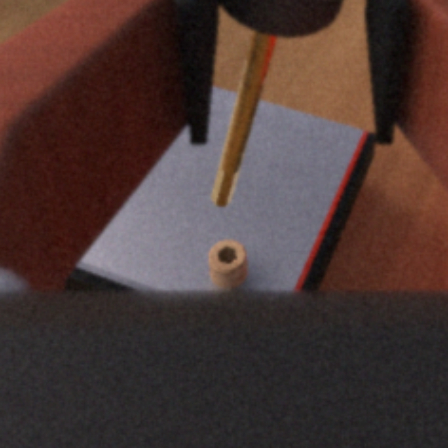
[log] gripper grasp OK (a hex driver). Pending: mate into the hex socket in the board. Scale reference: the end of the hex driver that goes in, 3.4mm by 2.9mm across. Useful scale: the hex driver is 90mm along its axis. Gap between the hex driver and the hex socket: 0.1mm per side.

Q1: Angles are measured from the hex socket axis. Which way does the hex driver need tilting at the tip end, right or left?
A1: Right

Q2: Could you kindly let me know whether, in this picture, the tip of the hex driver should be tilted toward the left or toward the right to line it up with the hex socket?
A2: The tip should be tilted toward the right.

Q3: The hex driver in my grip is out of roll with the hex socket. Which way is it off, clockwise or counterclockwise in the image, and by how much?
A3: Counterclockwise, by 21°.

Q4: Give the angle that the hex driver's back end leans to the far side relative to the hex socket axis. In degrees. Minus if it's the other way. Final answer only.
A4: -6
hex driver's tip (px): (221, 199)
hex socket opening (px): (227, 254)
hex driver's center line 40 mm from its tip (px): (264, 35)
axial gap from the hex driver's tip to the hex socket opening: 15 mm
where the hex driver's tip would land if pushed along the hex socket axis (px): (225, 253)
